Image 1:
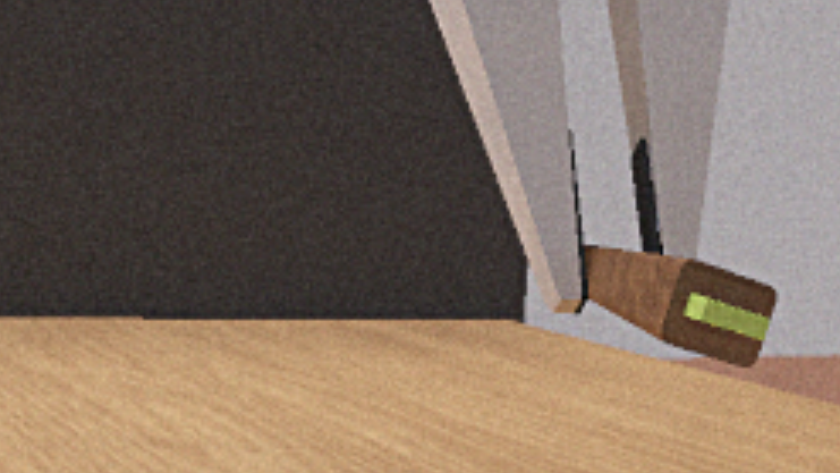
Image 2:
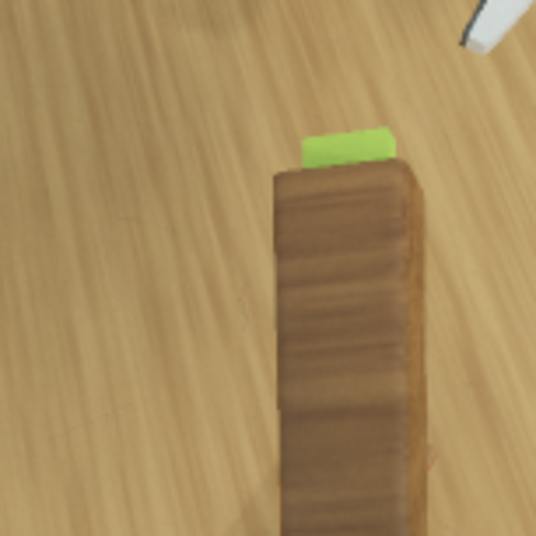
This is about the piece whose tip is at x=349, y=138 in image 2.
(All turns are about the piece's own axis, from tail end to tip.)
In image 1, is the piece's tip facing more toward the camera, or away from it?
toward
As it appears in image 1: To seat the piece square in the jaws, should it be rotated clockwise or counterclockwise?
counterclockwise
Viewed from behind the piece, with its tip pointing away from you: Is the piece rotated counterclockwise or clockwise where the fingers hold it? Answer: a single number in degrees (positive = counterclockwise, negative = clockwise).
14.5
